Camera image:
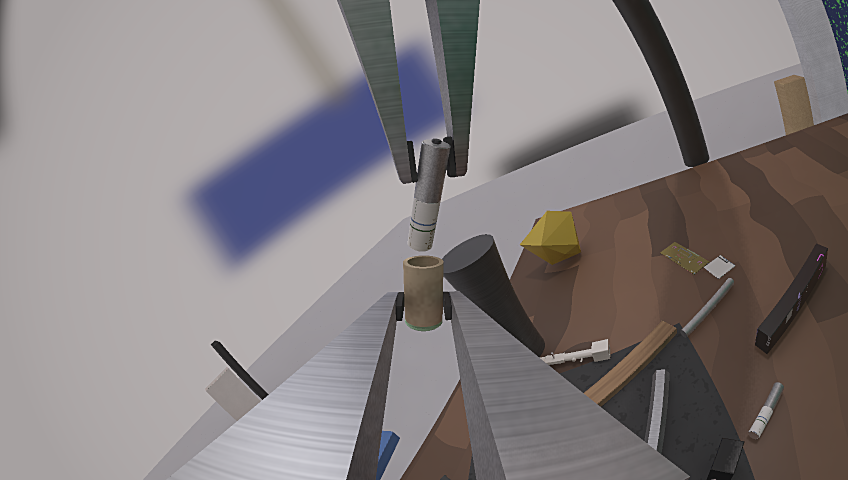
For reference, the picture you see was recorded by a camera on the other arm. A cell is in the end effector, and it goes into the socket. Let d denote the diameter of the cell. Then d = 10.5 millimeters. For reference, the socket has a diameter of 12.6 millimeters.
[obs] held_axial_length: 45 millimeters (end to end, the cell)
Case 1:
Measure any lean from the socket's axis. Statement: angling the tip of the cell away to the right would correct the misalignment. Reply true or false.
true
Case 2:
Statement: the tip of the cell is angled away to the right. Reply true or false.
false
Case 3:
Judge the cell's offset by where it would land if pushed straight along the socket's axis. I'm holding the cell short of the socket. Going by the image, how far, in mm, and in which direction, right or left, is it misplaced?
1.3 mm, left
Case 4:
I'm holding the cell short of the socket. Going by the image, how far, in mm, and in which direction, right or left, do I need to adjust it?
1.3 mm, right
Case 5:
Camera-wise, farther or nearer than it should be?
Farther
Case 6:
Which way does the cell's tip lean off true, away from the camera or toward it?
Away
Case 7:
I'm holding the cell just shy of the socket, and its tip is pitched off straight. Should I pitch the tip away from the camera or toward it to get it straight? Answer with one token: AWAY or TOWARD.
TOWARD
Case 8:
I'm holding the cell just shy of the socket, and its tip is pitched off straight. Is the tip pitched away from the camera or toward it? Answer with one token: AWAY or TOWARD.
AWAY
